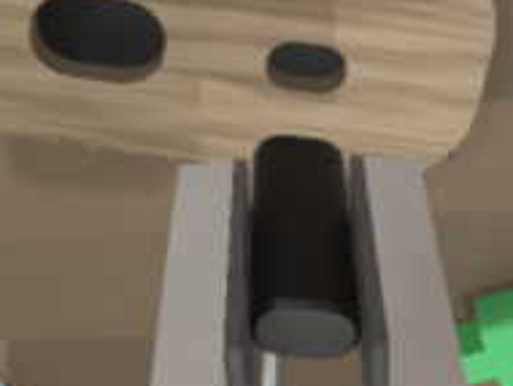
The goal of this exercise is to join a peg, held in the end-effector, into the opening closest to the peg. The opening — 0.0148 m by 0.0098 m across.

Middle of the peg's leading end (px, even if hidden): x=298, y=159
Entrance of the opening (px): x=306, y=68
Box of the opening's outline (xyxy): [265, 41, 347, 94]
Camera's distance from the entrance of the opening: 20.8 cm
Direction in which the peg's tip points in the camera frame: [-0.12, -0.40, 0.91]
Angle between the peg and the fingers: 0°
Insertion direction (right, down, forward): [-0.12, -0.40, 0.91]
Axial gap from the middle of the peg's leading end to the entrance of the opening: 27 mm
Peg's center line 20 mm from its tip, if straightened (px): x=301, y=228
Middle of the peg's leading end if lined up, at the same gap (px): x=310, y=141
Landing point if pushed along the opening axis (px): x=295, y=84
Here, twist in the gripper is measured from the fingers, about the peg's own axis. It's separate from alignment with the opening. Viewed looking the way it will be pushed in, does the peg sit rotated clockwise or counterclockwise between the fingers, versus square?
clockwise
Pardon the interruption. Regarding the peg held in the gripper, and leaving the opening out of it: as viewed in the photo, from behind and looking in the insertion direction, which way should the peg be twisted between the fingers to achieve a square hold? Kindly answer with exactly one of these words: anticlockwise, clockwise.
anticlockwise
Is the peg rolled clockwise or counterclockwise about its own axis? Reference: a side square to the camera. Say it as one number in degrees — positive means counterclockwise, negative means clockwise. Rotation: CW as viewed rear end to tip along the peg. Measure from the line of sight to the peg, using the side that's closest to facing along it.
-10
